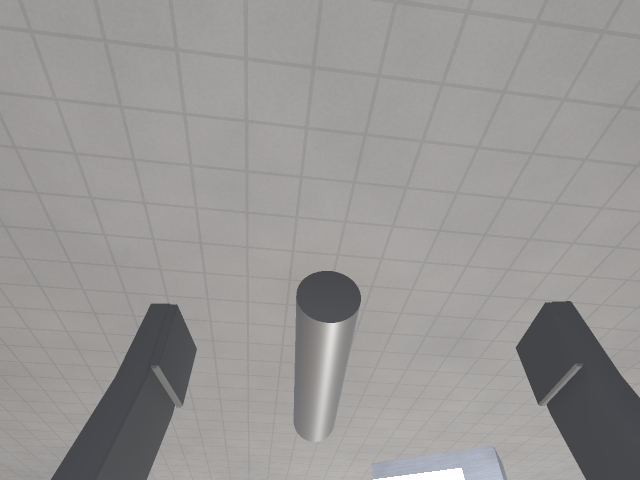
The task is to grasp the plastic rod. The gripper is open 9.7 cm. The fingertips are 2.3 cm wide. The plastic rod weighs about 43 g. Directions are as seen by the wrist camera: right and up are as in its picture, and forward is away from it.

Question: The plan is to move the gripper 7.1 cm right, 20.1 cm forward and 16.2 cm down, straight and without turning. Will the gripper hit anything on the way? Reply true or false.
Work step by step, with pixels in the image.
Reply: Path of the gripper's tip: [357, 326] to [422, 473]
Height above the table: 3.5 cm to 0.5 cm
After 11.5 cm, a finger hits the plastic rod at [305, 434].
Answer: true
